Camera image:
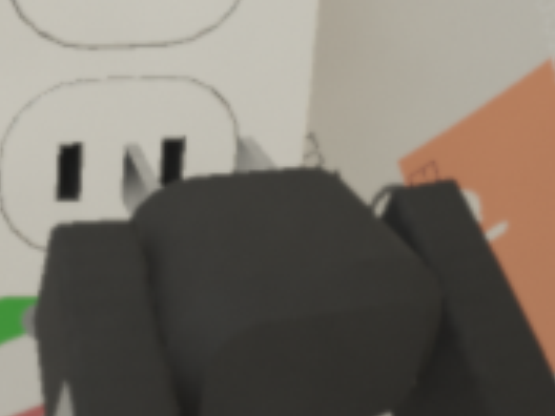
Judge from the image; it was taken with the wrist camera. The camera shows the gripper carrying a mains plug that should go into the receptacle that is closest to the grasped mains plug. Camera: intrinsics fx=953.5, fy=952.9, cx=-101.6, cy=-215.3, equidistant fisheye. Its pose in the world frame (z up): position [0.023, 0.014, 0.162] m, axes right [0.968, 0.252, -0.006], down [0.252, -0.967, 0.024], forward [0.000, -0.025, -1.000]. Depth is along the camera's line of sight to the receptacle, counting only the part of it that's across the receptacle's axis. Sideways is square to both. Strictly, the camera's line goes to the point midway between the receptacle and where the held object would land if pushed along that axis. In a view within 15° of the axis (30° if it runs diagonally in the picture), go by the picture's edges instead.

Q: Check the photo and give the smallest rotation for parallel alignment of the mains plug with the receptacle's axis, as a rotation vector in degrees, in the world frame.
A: [0, 2, 0]
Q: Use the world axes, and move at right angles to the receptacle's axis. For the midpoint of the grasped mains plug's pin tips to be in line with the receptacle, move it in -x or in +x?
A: -x
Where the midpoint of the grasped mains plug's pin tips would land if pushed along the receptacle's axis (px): (157, 125)
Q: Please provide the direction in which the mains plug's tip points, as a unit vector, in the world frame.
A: [0.03, 0.00, -1.00]
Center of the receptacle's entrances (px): (121, 169)
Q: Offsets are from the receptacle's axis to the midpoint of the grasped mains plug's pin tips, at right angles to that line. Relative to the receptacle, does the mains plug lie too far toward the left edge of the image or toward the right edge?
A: It lies too far toward the right edge.
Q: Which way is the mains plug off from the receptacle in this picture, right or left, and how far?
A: Right, 6.5 mm
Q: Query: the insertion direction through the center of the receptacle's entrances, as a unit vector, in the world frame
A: [0.00, 0.00, -1.00]
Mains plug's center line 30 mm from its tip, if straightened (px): (284, 308)
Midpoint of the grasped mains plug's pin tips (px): (186, 165)
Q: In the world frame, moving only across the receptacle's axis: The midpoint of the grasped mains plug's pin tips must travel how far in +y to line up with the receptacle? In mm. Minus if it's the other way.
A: -6.5
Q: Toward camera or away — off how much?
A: 2.7 mm toward the camera.
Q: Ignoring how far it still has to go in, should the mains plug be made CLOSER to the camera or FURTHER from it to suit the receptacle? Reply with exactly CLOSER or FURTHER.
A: FURTHER
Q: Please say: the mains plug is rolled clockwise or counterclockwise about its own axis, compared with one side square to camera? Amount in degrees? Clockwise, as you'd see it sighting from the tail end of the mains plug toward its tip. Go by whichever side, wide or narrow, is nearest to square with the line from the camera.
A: Clockwise, 32.9°
